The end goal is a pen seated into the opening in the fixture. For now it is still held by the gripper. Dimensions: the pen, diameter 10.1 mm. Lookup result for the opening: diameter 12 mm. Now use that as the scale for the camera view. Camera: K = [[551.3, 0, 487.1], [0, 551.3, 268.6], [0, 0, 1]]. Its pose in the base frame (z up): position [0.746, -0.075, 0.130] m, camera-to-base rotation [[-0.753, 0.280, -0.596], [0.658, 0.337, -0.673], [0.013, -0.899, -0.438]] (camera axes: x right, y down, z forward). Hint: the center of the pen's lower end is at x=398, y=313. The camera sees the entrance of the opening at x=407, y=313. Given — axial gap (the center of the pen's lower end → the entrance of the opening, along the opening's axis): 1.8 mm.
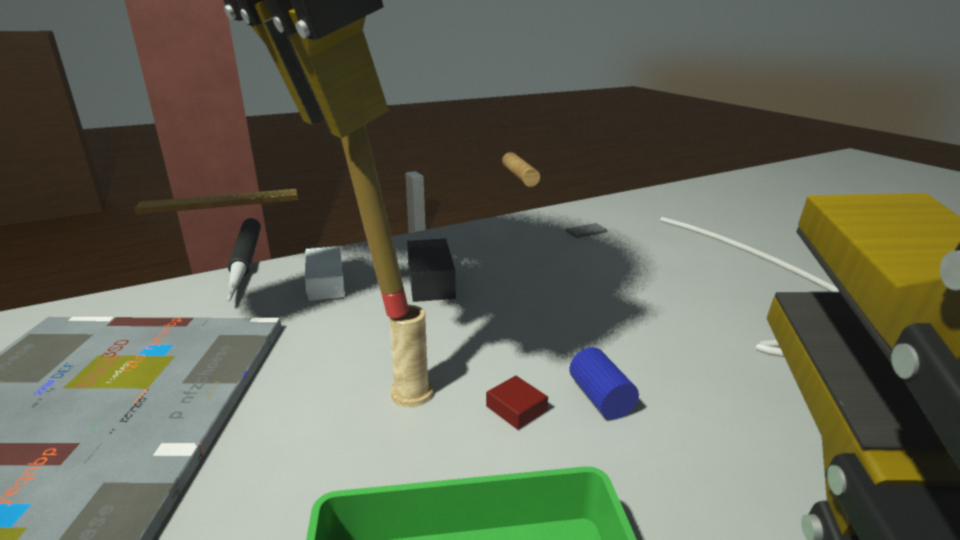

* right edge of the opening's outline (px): x=420, y=312
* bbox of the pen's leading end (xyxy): [389, 308, 407, 318]
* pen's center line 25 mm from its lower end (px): x=385, y=262
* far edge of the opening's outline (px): x=406, y=306
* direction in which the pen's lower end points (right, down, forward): [0.14, 0.89, 0.43]
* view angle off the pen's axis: 62°
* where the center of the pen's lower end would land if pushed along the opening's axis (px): x=398, y=317
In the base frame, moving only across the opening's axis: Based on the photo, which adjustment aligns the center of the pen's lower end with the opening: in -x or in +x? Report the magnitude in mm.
5 mm -x
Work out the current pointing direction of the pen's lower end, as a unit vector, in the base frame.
[-0.11, 0.11, -0.99]
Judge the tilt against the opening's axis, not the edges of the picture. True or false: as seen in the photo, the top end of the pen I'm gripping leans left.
True
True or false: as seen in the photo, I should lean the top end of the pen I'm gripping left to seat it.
False
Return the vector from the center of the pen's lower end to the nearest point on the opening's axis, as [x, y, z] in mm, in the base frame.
[-4.8, -0.3, 0.0]
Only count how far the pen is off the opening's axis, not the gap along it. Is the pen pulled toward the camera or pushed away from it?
pulled
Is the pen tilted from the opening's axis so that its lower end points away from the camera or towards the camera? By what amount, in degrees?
2° towards
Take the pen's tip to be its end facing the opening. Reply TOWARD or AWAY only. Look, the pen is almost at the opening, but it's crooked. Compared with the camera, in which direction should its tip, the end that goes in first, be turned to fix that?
AWAY
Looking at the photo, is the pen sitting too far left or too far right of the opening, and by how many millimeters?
Too far left, 4 mm
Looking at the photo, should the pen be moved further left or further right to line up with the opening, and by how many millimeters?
Further right, 4 mm
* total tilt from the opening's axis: 9°
